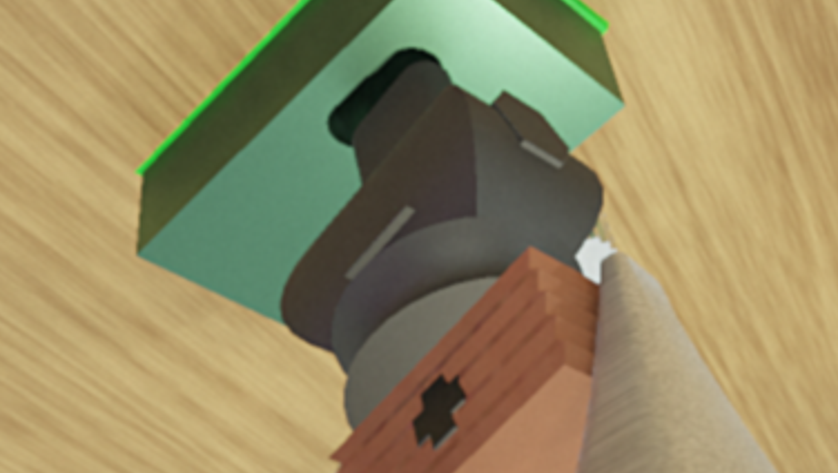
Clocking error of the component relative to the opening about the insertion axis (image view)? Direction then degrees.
CCW 3 deg

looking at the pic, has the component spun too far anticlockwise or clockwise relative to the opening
anticlockwise

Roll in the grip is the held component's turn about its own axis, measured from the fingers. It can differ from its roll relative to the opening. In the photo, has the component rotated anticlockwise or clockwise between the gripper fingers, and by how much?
It has rotated 3° anticlockwise between the fingers.

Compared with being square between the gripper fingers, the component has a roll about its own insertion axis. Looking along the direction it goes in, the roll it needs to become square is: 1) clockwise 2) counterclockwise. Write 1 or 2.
1

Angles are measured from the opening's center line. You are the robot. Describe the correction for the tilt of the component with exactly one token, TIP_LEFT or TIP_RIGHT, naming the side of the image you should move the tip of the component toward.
TIP_RIGHT

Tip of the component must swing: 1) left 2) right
2

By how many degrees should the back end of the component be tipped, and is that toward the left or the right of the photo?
5°, toward the left.

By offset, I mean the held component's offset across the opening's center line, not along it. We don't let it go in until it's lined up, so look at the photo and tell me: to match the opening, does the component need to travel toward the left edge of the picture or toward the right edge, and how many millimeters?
Toward the left edge, 1.9 mm

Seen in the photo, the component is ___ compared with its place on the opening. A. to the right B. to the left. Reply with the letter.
A

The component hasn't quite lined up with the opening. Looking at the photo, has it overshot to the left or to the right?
It has overshot to the right.

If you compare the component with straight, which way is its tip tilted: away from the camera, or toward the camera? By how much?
Away from the camera, 4 degrees

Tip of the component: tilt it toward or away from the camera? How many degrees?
Toward, 4°
